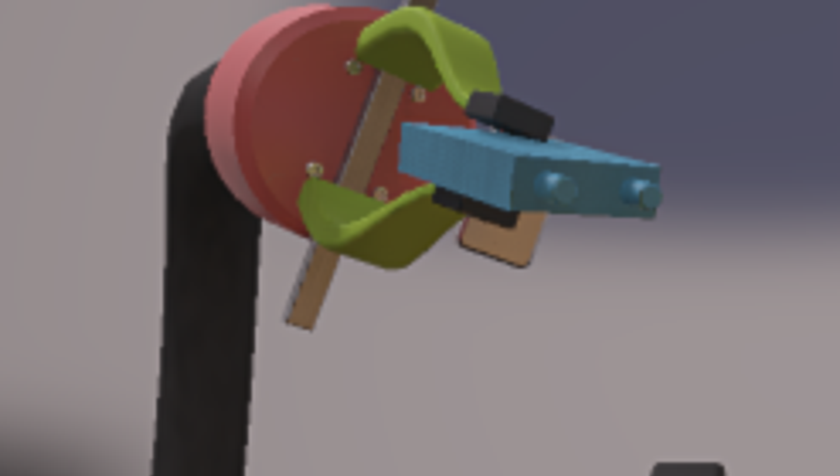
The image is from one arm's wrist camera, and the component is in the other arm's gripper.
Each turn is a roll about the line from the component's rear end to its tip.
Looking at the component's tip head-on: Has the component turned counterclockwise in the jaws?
yes
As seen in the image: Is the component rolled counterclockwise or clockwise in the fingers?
counterclockwise
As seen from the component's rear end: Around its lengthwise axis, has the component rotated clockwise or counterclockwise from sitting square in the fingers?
clockwise
